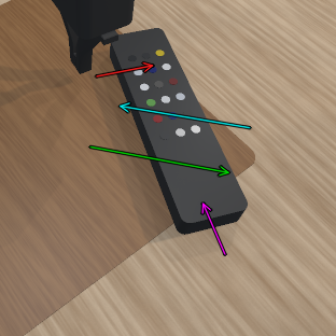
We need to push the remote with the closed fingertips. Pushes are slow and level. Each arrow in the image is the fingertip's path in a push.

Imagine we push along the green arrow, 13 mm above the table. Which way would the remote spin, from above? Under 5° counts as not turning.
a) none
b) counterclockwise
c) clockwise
b
